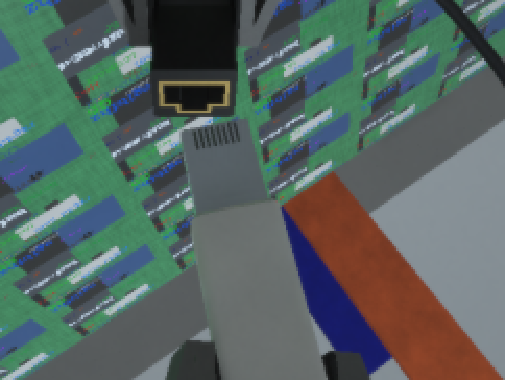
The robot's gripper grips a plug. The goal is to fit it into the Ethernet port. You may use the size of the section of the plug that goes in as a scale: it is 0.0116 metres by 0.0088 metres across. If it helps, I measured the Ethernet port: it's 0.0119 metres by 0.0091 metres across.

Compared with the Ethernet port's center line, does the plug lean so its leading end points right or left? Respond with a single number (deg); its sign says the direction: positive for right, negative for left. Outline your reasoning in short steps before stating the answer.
Leading end at (213, 131)
30 mm back along its center line: (256, 318)
If it were straight, that would be at (217, 315)
The difference has a component of 40.0 px right
At about 6.93 px/mm, that's 40.0 / 6.93 = 5.8 mm
Its back end leans asin(5.8 / 30) = 11° that way, so its leading end points left
Answer: -11
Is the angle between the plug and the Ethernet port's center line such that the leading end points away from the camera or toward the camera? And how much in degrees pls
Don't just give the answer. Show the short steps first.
If it were straight, the plug would be seen about 59° from end-on
It's seen about 68° from end-on
Its back end leans 68 - 59 = 9° away from the camera, so its leading end points toward the camera
Answer: 9 degrees toward
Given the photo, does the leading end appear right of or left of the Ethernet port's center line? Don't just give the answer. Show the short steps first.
Leading end at (213, 131), Ethernet port at (194, 94)
Gap along the axis ≈ 12.2 mm
Pushed straight in, it lands at (211, 74)
Its miss has a component of 18.1 px right
Scale that way ≈ 5.28 px/mm
Offset = 18.1 / 5.28 = 3.4 mm
Answer: Right
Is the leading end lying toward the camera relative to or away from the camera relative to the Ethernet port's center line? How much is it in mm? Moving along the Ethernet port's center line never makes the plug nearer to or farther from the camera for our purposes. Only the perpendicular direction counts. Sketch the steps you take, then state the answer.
Leading end at (213, 131), Ethernet port at (194, 94)
Gap along the axis ≈ 12.2 mm
Pushed straight in, it lands at (211, 74)
Its miss has a component of 19.6 px toward the camera
Scale that way ≈ 3.09 px/mm
Offset = 19.6 / 3.09 = 6.3 mm
Answer: 6.3 mm toward
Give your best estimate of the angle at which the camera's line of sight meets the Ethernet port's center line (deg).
55
